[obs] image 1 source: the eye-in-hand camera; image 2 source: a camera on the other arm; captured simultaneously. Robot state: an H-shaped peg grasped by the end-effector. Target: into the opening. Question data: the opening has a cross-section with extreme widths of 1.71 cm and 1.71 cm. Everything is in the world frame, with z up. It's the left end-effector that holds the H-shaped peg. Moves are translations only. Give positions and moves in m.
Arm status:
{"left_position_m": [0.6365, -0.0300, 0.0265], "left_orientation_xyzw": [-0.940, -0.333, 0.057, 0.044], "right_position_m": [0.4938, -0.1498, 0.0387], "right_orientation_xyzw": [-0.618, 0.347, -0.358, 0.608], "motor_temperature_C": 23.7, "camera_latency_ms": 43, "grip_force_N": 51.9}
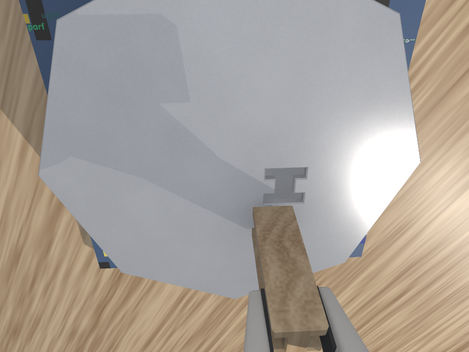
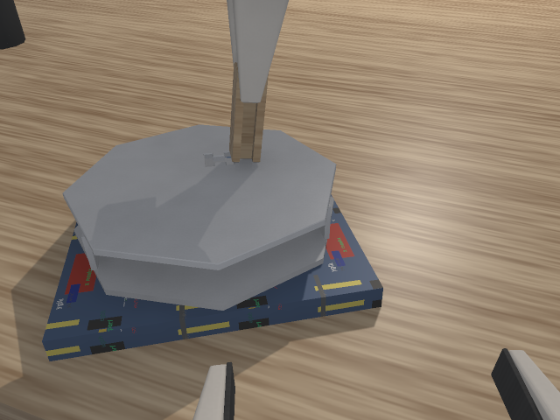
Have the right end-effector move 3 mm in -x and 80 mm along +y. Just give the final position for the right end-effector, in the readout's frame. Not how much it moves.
[0.4908, -0.0698, 0.0387]
